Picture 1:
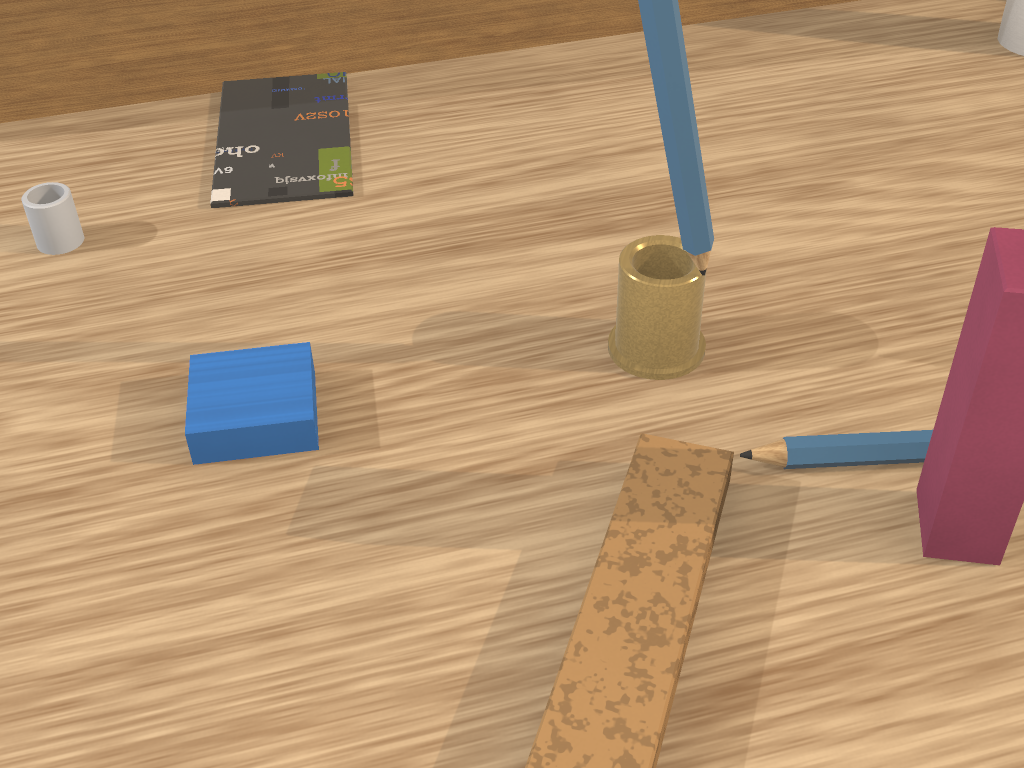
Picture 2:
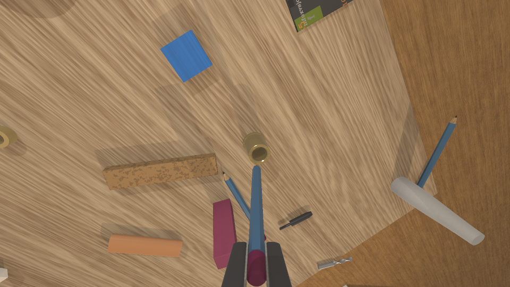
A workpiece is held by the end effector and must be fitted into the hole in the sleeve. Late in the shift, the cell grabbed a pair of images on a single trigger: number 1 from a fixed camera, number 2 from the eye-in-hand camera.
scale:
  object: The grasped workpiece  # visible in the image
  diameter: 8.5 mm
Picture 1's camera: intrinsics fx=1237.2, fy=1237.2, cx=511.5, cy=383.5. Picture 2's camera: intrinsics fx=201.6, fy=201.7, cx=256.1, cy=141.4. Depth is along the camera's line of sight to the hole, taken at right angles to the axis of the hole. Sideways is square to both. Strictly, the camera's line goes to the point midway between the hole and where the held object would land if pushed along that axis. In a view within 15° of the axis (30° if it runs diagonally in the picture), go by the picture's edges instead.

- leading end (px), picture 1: (703, 274)
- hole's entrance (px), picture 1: (663, 259)
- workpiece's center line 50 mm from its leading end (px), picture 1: (678, 124)
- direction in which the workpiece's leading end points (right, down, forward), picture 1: [0.23, 0.64, 0.74]
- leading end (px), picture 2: (256, 165)
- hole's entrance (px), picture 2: (259, 154)
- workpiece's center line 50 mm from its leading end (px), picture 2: (256, 187)
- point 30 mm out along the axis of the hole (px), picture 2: (266, 169)
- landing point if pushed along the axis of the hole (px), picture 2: (256, 164)
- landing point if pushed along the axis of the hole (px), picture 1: (703, 275)
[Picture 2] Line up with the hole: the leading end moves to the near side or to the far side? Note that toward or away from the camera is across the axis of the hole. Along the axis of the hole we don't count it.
near side
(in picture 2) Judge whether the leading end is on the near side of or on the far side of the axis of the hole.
far side
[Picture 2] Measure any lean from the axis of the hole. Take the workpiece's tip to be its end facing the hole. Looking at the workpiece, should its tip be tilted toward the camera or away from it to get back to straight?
toward
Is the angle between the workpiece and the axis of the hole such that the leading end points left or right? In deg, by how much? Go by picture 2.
right, 7.4°
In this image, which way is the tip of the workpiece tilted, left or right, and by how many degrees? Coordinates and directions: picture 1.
Right, 10.9 degrees
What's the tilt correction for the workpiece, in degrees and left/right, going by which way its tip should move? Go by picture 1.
10.9° left
